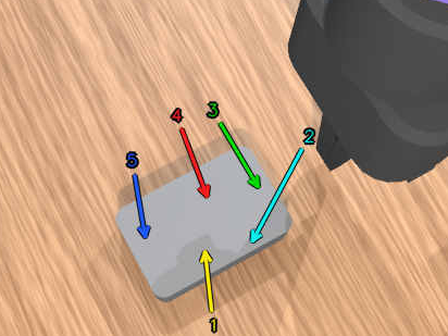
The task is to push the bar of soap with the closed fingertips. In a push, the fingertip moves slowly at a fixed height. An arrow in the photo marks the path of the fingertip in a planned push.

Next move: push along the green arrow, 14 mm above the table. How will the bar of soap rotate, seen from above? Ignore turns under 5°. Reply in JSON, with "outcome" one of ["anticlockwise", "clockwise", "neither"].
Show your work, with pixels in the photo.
The push goes from [220, 123] to [257, 186].
In the photo, it goes mostly down.
The center of mass is at [203, 224].
The push's line passes right of the center of mass.
Pushing down, right of the center of mass, turns it clockwise.
Answer: {"outcome": "clockwise"}
